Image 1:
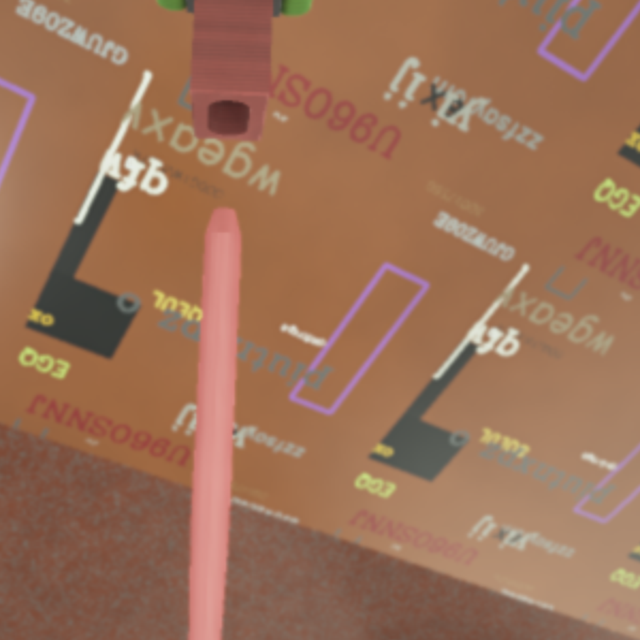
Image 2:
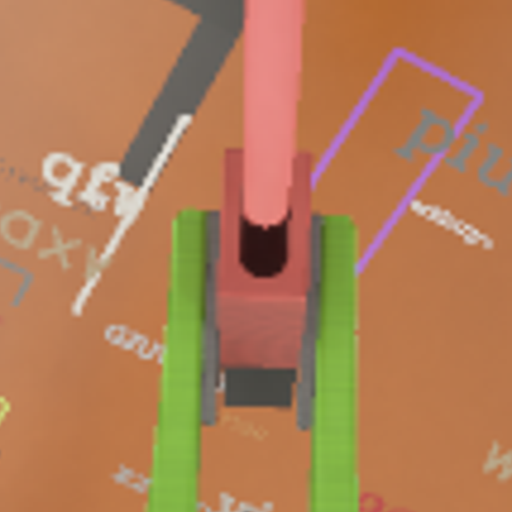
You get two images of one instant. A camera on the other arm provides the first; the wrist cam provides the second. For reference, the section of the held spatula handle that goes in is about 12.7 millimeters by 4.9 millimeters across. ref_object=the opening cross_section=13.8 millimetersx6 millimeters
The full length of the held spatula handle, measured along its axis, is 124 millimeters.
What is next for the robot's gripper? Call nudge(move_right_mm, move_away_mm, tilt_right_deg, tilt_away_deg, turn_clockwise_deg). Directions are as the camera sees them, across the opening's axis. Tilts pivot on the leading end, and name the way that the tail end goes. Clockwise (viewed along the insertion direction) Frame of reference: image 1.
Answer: nudge(0.0, 0.0, 0, 0, 0)
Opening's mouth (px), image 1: [228, 119]
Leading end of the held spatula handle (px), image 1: [224, 214]
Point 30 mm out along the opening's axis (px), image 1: [219, 324]
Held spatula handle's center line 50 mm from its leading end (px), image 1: [207, 579]
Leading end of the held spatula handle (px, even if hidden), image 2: [267, 182]
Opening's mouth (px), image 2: [265, 222]
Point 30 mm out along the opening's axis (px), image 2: [269, 130]
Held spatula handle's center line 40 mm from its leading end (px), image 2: [273, 27]
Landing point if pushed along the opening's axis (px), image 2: [265, 222]
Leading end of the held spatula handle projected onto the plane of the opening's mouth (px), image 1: [228, 119]
